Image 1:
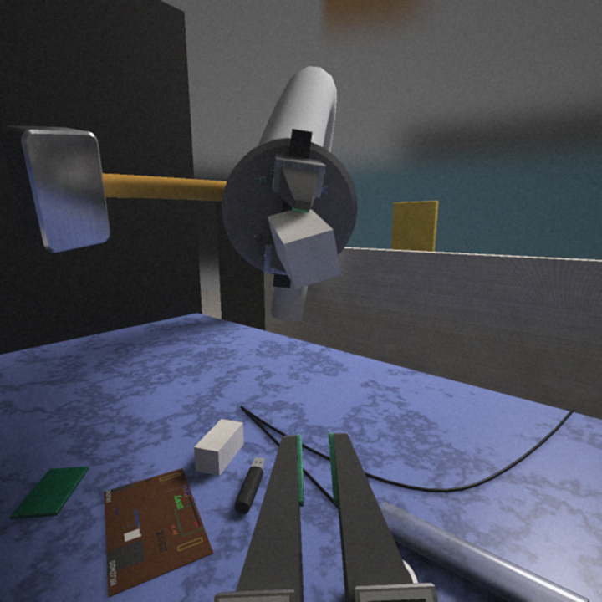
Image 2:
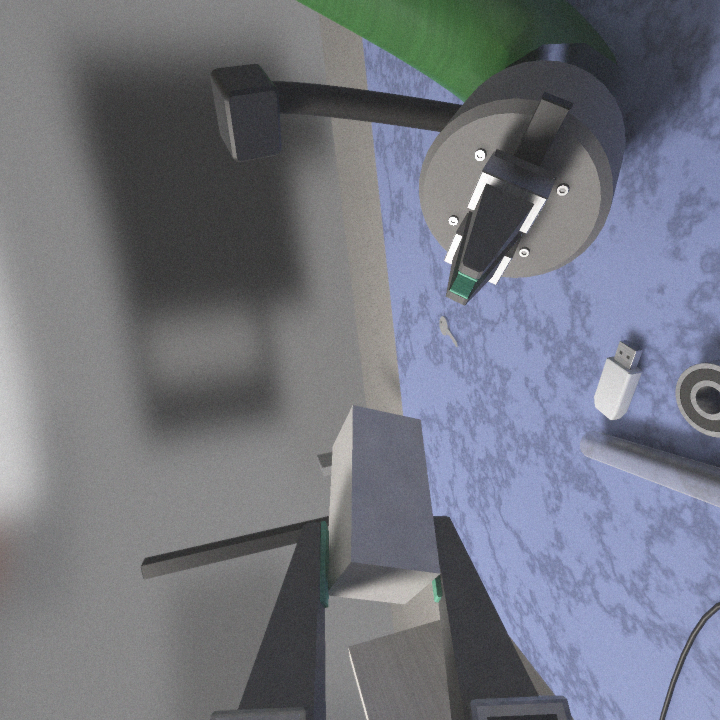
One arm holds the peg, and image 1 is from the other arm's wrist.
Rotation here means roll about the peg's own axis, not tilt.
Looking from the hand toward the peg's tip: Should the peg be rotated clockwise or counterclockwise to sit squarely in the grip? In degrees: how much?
Counterclockwise, 21.3 degrees
